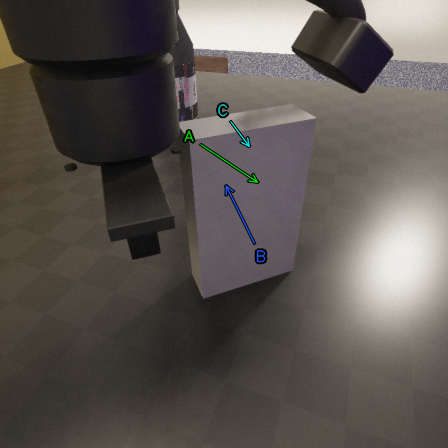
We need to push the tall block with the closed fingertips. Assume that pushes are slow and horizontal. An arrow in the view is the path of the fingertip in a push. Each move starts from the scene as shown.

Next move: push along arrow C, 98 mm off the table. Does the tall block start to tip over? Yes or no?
Yes

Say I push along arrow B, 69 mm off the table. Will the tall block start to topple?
Yes
